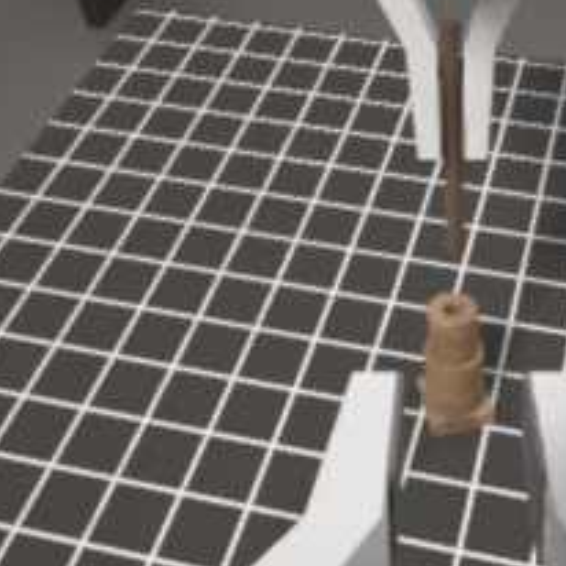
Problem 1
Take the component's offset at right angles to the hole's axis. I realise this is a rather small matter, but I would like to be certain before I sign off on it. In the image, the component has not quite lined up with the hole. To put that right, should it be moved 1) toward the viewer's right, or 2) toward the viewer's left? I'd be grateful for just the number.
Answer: 2
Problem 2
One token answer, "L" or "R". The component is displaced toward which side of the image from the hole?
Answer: R
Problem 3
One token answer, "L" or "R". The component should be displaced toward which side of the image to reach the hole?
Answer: L
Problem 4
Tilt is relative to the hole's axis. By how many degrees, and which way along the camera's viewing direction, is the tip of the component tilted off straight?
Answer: 4° toward the camera
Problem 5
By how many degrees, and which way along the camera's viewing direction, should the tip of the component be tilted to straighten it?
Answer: 4° away from the camera
